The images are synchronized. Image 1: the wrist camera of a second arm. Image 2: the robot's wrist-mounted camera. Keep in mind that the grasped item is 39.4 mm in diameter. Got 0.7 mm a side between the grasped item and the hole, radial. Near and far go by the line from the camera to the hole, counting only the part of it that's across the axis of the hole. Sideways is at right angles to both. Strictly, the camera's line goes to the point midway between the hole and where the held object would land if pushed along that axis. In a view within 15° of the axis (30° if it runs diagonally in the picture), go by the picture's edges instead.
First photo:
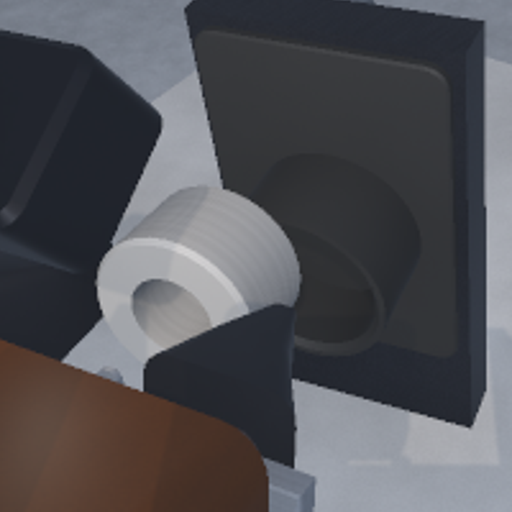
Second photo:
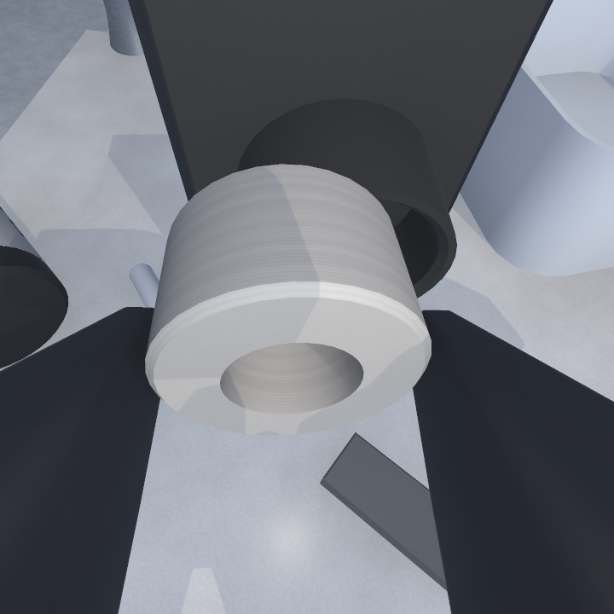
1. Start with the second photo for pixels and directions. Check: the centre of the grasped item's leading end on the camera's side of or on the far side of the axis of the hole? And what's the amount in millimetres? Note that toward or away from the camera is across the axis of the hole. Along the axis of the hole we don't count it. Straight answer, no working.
15.7 mm to the camera's side
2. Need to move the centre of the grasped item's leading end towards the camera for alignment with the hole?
No
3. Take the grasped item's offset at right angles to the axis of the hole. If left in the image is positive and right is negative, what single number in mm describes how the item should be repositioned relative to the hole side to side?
-11.6 mm
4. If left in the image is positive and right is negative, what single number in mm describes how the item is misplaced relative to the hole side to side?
+11.6 mm
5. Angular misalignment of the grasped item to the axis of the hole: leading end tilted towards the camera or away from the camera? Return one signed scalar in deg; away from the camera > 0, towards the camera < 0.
9
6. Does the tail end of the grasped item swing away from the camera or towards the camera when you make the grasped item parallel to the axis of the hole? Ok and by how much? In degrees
9 deg away
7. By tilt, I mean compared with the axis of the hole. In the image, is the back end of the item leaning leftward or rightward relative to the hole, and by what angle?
Rightward, 2°
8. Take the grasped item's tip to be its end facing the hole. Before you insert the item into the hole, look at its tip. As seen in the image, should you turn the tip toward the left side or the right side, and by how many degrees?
The right side, 2 degrees
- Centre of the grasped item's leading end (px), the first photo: [224, 258]
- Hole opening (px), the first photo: [297, 289]
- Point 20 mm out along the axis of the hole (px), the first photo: [259, 349]
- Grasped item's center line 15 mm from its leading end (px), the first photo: [191, 295]
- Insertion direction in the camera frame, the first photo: [0.34, -0.58, 0.74]
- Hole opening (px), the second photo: [344, 271]
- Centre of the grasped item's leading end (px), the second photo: [283, 265]
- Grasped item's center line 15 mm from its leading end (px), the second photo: [289, 334]
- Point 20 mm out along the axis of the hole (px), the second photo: [356, 357]
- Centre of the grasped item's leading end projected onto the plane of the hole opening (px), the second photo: [282, 230]
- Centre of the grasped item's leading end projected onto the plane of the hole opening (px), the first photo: [240, 236]
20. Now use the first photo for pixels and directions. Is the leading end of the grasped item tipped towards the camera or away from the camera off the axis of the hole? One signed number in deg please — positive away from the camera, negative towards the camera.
9
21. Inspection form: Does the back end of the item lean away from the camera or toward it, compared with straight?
The back end leans 9° toward the camera.
